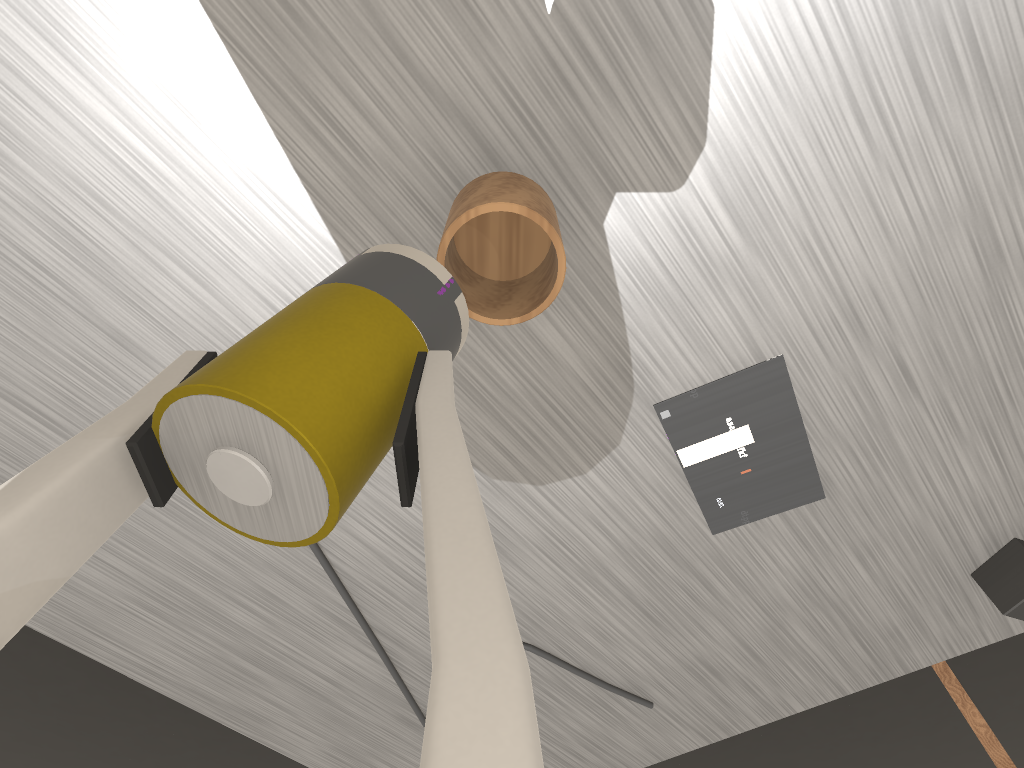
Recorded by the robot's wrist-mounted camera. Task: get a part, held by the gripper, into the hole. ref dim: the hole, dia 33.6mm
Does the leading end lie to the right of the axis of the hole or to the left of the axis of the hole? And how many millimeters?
left, 22.8 mm
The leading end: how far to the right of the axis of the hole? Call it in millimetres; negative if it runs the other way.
-22.8
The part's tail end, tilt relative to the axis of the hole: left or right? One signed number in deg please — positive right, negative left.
-15
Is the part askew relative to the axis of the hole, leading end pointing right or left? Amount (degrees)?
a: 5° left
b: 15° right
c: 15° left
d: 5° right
b
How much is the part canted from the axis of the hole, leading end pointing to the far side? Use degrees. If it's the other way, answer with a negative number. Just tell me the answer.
-4
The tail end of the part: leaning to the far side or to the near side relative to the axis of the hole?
far side
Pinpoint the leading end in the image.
[405, 309]
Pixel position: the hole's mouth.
[501, 268]
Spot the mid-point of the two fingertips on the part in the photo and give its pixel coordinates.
[323, 379]
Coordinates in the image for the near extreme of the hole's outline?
[514, 212]
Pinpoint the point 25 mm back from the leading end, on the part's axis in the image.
[354, 360]
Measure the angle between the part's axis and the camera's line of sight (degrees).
37°
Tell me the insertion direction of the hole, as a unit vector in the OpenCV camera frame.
[0.00, -0.54, 0.84]
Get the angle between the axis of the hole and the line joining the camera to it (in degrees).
21°
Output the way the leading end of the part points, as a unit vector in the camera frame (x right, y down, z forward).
[0.27, -0.53, 0.81]
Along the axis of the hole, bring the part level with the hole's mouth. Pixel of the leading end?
[423, 257]
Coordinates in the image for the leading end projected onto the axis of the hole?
[499, 321]
